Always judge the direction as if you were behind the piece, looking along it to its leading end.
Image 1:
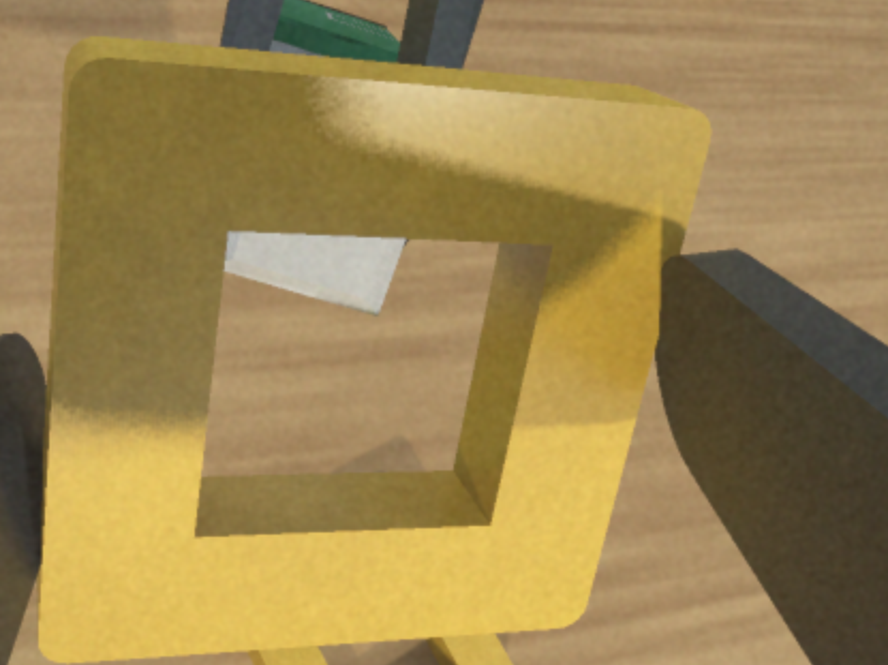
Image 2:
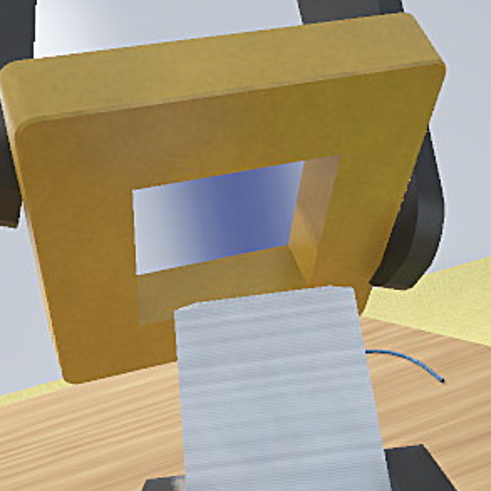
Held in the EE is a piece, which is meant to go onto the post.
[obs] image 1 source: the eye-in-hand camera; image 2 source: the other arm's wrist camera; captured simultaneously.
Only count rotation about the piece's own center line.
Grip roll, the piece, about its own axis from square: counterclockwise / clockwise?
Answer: Clockwise
